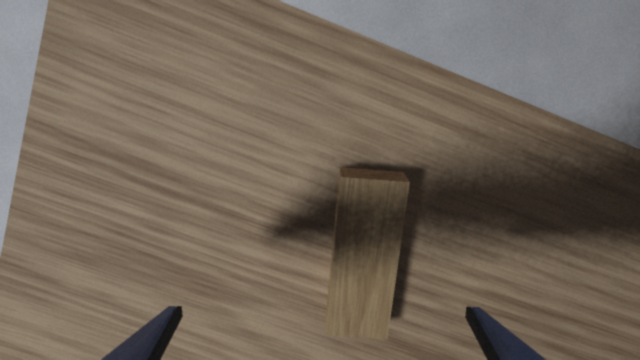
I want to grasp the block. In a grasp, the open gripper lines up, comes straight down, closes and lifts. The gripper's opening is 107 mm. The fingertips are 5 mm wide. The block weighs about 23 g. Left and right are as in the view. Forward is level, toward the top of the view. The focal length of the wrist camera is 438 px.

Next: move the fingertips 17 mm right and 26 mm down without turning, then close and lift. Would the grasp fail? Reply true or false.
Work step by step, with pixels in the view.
Open fingertips: (238, 275) and (484, 276)
Their height above the table: 26 mm
Way in: clear.
Between the pads: nothing. They close 10 mm short of it.
Answer: true
